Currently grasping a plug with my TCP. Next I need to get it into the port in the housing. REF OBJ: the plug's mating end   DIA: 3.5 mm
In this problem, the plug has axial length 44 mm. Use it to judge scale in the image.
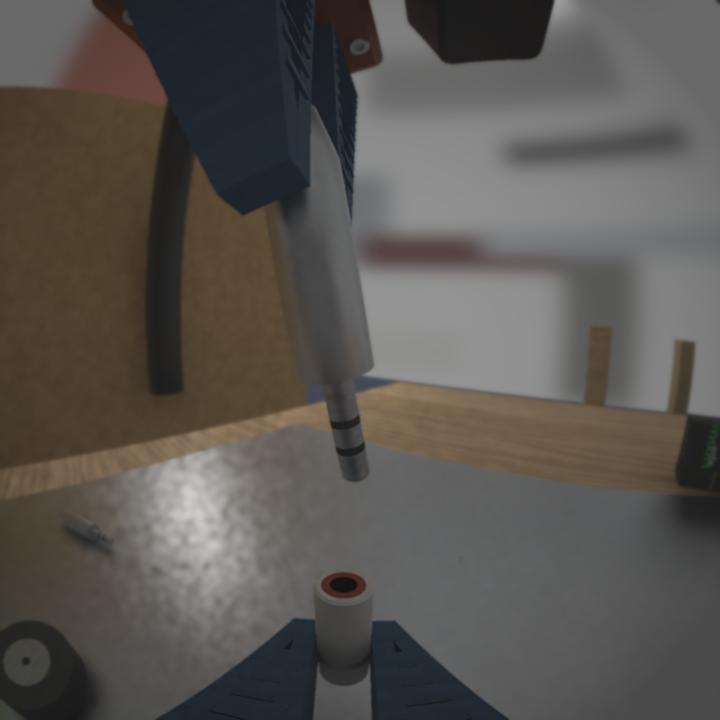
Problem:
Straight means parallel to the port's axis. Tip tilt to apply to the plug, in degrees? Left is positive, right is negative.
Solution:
+11°
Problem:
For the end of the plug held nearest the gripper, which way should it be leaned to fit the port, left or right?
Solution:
right
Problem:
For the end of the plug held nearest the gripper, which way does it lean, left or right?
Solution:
left
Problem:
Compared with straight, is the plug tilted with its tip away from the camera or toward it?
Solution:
It's tilted with its tip away from the camera.
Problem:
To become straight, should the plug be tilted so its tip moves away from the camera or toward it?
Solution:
It should be tilted so its tip moves toward the camera.
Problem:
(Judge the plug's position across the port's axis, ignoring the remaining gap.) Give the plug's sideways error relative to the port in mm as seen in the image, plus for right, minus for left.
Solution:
+2 mm
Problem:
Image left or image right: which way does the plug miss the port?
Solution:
Image right
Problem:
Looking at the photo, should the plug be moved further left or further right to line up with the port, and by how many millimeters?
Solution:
Further left, 2 mm
